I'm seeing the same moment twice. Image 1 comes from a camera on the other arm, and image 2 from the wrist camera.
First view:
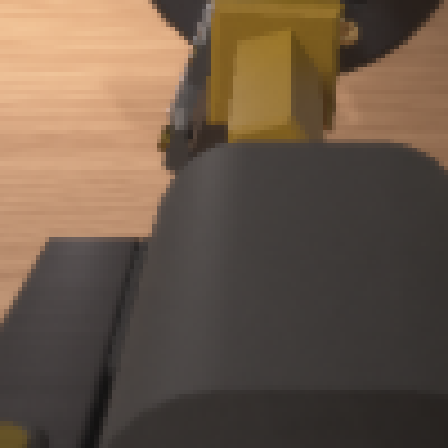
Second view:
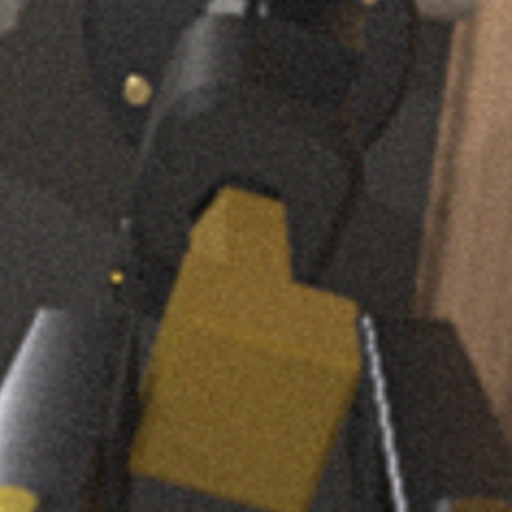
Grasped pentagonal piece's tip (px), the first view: [271, 164]
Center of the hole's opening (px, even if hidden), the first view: [333, 275]
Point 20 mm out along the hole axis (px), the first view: [331, 192]
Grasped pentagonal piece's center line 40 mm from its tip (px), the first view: [274, 55]
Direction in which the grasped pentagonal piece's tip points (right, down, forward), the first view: [0.02, 0.36, -0.93]
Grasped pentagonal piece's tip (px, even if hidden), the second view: [242, 230]
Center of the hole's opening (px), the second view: [239, 215]
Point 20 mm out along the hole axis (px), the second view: [237, 271]
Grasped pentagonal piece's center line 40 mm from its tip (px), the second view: [243, 378]
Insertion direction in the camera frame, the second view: [0.03, -0.37, 0.93]
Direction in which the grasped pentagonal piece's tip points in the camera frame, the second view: [0.02, -0.36, 0.93]
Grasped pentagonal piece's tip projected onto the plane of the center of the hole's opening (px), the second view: [243, 168]
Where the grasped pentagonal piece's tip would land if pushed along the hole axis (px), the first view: [264, 256]

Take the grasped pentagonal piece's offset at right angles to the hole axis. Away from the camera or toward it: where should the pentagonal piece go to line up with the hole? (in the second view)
Away from it

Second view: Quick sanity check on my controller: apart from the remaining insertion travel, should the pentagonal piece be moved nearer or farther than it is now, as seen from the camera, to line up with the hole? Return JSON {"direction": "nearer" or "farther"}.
{"direction": "farther"}

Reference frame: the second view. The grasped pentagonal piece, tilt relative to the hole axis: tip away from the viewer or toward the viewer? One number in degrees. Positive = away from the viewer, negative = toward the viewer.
1
